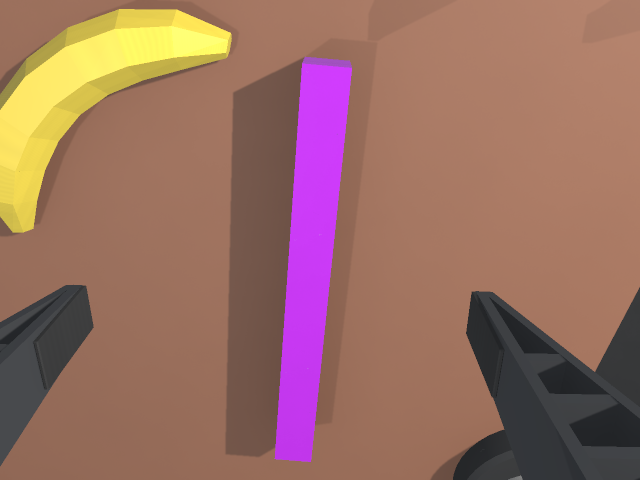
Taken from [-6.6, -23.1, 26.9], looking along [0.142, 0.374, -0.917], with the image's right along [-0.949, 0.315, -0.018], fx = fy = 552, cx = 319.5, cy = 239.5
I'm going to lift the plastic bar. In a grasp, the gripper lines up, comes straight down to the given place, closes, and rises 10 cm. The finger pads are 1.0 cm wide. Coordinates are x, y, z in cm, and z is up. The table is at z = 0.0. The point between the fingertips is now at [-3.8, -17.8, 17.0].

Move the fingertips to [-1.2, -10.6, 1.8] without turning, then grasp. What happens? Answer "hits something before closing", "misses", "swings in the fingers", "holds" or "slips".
holds

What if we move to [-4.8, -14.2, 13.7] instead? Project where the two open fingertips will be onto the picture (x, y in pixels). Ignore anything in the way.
[229, 342] and [506, 347]

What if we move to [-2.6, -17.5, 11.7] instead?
[130, 236] and [392, 239]

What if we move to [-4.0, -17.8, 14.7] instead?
[136, 256] and [458, 261]

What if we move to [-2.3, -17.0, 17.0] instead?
[46, 353] and [408, 359]

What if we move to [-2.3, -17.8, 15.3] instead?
[63, 288] and [392, 293]
